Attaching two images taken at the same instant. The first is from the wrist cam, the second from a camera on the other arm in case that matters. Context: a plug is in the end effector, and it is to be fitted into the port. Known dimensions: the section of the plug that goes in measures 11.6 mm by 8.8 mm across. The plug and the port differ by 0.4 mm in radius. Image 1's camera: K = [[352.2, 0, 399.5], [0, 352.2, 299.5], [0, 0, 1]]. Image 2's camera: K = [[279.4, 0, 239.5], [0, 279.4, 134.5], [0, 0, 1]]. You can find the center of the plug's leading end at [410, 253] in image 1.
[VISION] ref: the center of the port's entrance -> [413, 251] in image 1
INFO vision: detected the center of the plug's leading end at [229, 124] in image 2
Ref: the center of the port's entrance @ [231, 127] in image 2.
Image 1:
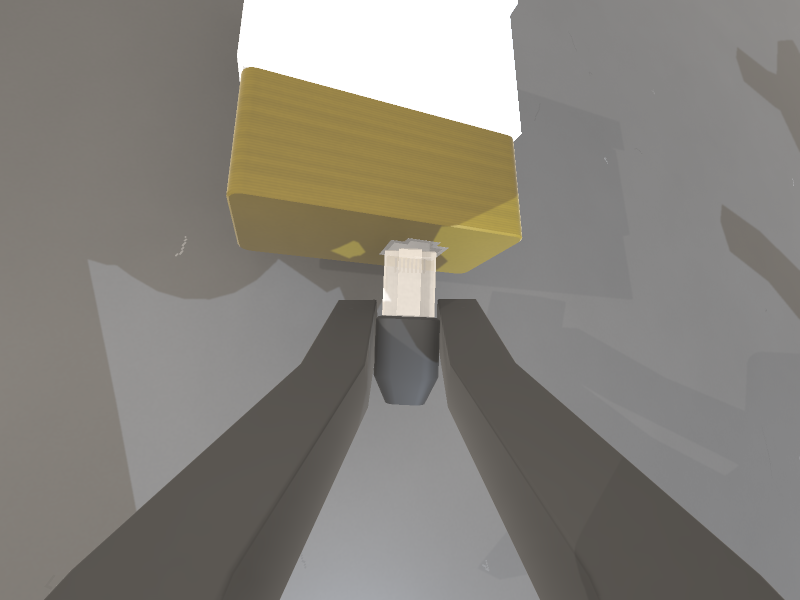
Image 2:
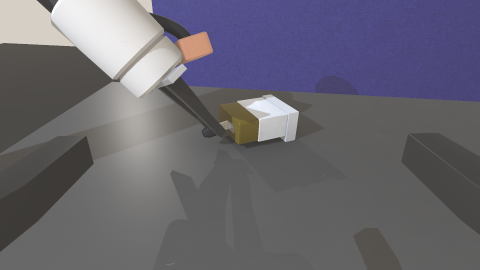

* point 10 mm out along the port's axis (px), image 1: [413, 290]
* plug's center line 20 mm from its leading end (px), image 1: [407, 339]
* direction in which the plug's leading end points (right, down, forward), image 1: [0.04, -1.00, 0.09]
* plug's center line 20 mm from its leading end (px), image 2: [214, 130]
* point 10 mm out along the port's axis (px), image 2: [223, 129]
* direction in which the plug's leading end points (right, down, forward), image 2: [0.89, -0.32, 0.32]
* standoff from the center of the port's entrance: 2.3 mm
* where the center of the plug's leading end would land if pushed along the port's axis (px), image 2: [230, 124]
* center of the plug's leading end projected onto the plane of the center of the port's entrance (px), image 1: [410, 244]
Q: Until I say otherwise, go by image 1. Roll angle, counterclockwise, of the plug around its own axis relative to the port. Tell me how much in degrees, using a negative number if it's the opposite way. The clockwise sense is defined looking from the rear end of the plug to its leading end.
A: +20.7
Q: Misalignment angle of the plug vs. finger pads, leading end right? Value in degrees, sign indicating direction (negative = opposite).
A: +2.7
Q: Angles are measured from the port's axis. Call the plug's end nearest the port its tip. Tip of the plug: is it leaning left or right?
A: Right.
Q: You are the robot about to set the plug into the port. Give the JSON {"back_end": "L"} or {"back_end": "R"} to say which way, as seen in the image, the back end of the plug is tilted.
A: {"back_end": "L"}
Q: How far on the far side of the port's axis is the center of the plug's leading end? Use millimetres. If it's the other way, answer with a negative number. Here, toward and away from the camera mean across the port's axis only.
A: -4.2
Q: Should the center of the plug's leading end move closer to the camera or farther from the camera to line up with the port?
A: farther
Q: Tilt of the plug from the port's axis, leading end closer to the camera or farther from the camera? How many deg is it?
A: 8.4 degrees closer
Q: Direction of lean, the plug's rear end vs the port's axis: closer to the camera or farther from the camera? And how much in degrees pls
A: 8.4 degrees farther
